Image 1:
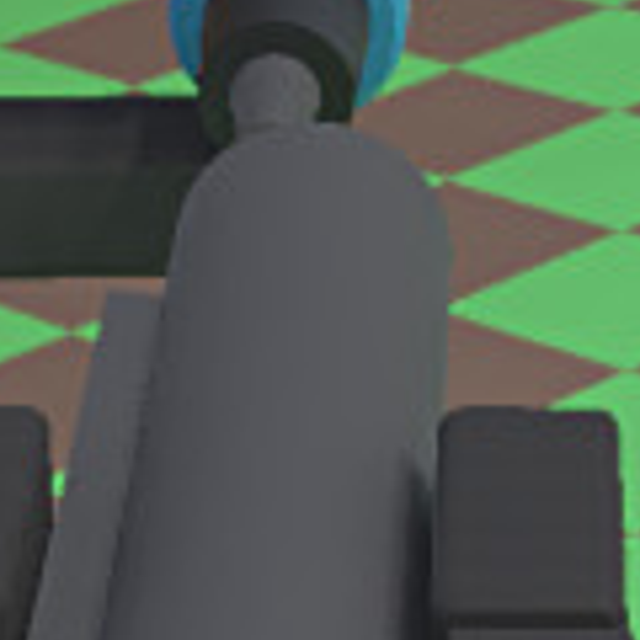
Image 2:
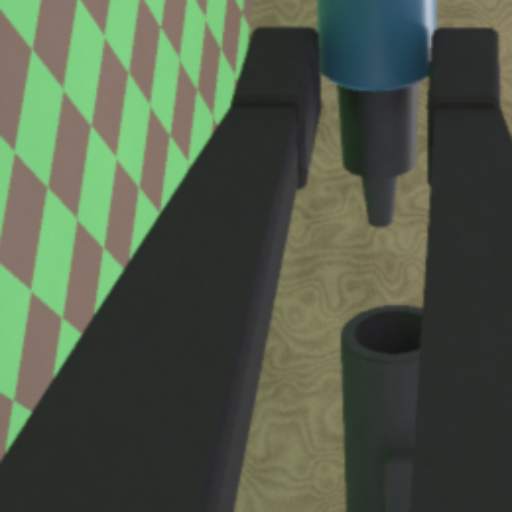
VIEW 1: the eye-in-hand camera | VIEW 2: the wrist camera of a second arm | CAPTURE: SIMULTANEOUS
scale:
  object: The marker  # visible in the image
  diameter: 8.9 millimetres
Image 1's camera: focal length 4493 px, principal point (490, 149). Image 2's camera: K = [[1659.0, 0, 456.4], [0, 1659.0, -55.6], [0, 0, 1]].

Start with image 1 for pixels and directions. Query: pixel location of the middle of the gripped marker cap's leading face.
(313, 249)

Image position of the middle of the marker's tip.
(267, 148)

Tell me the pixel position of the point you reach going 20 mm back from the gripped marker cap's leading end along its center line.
(291, 435)

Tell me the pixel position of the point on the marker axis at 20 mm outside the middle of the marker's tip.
(241, 313)

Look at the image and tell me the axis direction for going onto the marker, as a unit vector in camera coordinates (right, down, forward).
[0.01, -0.37, 0.93]

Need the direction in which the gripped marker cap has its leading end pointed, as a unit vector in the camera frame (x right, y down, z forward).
[0.01, -0.36, 0.93]

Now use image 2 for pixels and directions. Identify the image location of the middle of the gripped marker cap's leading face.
(395, 331)

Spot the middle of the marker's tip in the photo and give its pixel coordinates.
(380, 221)

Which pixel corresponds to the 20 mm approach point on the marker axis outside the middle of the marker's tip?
(383, 380)

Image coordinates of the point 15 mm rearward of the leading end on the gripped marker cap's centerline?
(397, 444)

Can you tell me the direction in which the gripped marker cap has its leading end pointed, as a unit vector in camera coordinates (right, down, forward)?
[-0.01, -0.95, -0.31]

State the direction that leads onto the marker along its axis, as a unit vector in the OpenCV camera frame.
[0.00, -0.95, -0.31]

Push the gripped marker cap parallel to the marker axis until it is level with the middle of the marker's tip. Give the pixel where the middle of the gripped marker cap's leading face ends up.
(393, 209)

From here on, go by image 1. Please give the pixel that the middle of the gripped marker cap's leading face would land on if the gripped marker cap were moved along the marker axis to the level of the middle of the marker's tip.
(329, 124)

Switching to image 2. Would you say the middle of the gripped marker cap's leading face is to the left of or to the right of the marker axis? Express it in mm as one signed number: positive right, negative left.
1.4

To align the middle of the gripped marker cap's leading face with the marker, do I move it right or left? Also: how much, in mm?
left, 1.4 mm

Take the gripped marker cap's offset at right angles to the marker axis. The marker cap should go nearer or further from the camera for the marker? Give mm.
Nearer, 2.9 mm.

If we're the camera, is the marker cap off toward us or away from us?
away from us

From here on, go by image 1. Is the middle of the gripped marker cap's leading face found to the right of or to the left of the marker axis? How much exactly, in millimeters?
right, 2.8 mm
